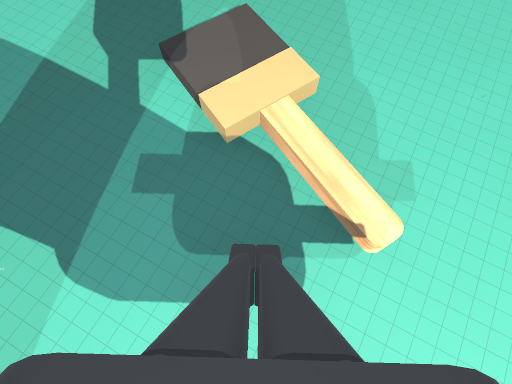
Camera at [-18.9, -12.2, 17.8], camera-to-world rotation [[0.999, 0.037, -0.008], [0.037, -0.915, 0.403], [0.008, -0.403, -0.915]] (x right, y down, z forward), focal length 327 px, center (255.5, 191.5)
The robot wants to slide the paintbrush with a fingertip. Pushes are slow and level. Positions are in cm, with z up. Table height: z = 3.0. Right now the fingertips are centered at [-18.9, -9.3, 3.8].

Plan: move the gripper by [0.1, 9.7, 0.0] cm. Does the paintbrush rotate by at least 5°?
No
